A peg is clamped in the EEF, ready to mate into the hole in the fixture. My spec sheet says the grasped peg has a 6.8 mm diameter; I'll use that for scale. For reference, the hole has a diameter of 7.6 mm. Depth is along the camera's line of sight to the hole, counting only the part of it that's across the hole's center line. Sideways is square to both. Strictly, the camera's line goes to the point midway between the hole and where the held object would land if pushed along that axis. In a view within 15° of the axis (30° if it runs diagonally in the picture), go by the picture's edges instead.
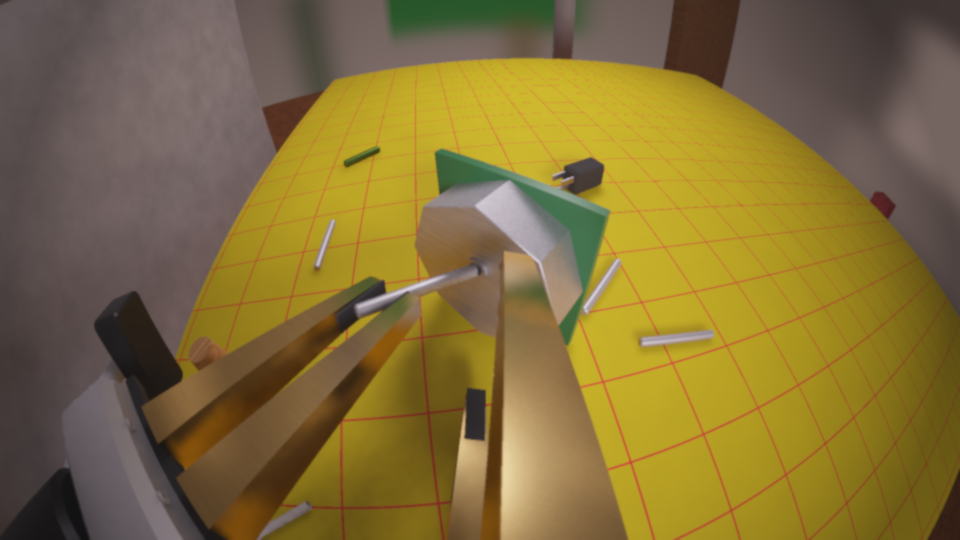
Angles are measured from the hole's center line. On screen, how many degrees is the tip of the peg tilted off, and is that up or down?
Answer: 19.9°, down

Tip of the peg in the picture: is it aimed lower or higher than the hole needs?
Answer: lower

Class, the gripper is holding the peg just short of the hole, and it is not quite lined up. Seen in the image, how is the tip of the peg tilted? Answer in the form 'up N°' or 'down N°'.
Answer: down 19.9°
